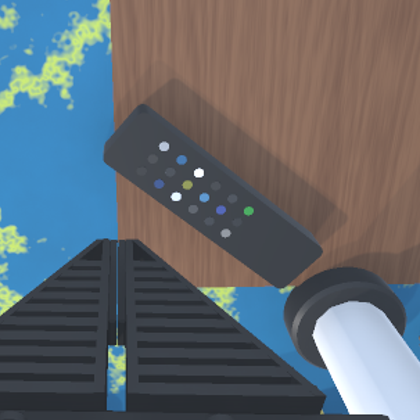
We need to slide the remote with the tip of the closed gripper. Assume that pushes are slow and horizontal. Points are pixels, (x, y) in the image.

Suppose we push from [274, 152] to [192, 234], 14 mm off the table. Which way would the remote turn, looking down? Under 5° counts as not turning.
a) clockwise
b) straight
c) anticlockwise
a
